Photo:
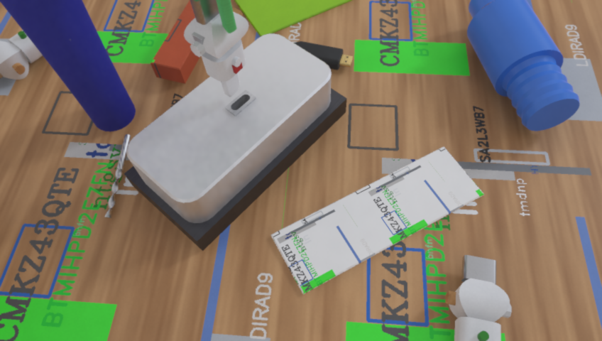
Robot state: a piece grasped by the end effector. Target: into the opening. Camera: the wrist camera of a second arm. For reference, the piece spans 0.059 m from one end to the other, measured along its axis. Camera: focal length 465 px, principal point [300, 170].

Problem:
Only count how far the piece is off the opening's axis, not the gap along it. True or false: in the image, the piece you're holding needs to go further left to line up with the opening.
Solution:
False
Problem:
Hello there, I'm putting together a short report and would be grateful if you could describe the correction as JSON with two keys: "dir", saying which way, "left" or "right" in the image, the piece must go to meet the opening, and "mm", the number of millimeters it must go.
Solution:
{"dir": "right", "mm": 2}
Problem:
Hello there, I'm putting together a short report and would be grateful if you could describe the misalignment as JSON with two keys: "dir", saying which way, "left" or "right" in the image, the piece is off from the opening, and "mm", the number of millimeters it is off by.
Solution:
{"dir": "left", "mm": 2}
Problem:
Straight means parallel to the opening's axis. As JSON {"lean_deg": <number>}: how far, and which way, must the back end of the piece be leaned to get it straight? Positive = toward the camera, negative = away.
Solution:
{"lean_deg": 2}
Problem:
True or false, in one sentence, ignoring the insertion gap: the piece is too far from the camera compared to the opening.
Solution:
True, it is too far from the camera.
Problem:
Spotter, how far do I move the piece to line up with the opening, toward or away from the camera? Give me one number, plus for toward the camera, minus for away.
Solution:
+4 mm
